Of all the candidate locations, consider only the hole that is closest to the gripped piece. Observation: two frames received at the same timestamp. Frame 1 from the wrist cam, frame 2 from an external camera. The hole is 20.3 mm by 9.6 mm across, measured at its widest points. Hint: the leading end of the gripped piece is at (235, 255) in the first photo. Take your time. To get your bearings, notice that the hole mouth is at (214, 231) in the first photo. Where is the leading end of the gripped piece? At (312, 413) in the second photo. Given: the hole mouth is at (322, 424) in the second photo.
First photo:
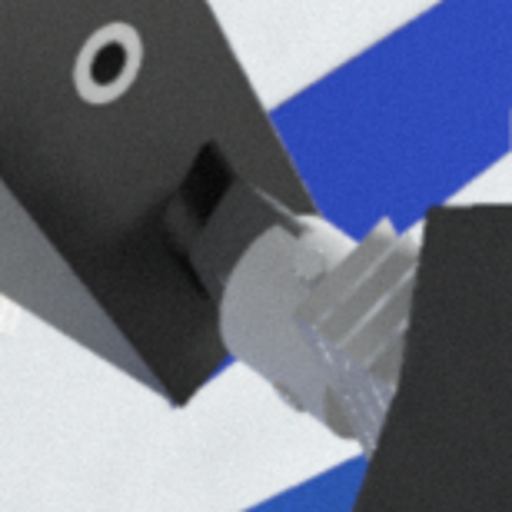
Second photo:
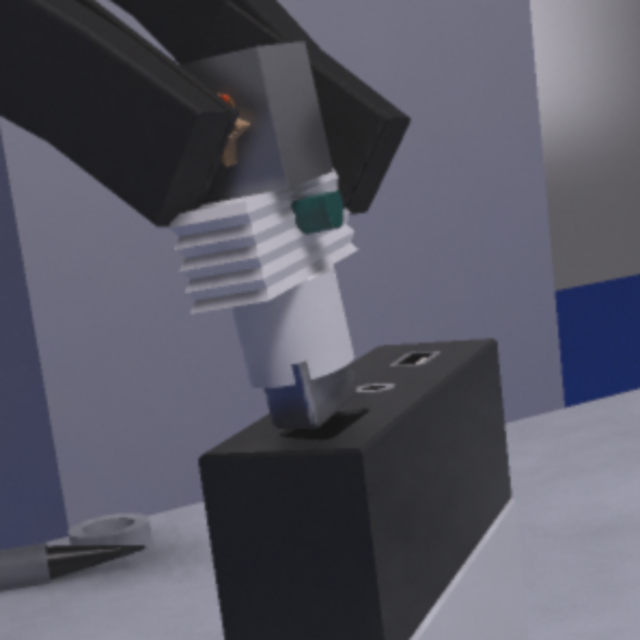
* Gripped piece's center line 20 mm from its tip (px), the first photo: (373, 358)
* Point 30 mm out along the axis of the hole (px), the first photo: (439, 358)
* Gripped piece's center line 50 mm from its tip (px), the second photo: (236, 93)
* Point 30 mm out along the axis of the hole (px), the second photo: (298, 235)
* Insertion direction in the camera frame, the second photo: [0.11, 0.97, 0.22]
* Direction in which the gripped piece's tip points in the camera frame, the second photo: [0.21, 0.95, 0.25]
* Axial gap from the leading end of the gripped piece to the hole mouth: 2.4 mm
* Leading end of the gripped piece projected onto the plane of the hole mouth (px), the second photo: (314, 428)
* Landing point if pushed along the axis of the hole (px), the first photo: (218, 246)
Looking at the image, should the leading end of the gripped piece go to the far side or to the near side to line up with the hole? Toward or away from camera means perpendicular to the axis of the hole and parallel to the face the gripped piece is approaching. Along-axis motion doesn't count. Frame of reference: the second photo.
Far side
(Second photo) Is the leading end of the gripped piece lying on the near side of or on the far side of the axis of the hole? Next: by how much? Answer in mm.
Near side, 1.9 mm
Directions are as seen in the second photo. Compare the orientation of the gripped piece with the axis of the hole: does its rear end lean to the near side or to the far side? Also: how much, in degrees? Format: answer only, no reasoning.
Near side, 1°
